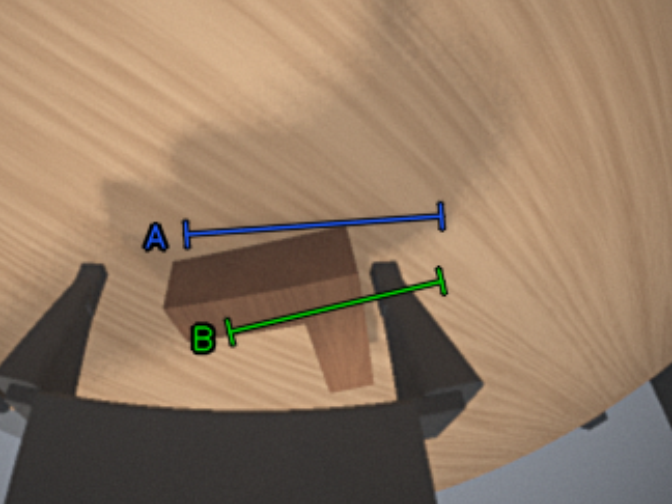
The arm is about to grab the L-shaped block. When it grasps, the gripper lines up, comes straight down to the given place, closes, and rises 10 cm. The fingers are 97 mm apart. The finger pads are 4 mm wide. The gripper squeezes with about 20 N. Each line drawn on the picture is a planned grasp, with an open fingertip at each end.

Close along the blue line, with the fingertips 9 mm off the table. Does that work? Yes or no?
No
